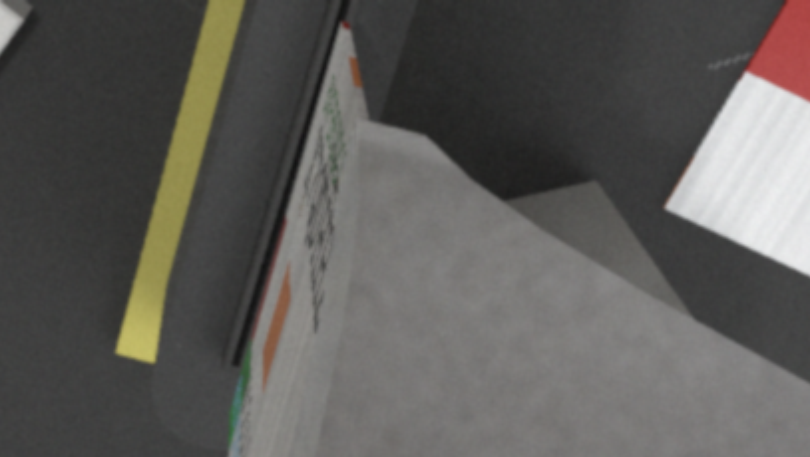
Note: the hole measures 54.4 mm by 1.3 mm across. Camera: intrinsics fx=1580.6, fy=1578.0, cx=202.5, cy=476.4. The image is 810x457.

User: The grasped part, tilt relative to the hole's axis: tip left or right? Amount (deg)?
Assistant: 0°
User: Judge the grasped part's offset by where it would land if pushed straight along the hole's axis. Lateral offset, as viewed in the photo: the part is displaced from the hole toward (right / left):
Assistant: Left
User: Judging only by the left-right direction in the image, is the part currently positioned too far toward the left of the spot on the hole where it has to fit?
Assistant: Yes
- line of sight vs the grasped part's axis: 20°
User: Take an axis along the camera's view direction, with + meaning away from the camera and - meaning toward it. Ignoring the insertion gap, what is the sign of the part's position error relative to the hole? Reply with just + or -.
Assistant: +
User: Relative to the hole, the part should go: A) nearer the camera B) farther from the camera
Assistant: A
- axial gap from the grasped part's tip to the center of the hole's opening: 15.0 mm
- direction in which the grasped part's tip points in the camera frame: [0.03, -0.48, 0.88]
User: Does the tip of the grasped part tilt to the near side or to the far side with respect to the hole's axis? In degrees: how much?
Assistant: near side, 2°
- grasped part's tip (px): (285, 229)
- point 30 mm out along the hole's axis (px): (293, 259)
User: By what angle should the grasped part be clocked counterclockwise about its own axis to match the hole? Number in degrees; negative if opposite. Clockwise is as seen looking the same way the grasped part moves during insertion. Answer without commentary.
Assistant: -1
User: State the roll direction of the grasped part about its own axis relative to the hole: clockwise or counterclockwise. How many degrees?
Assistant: counterclockwise, 1°
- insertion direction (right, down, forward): [0.03, -0.44, 0.90]
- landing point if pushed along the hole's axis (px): (283, 195)
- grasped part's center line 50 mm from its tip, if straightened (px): (294, 381)
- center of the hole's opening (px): (288, 189)
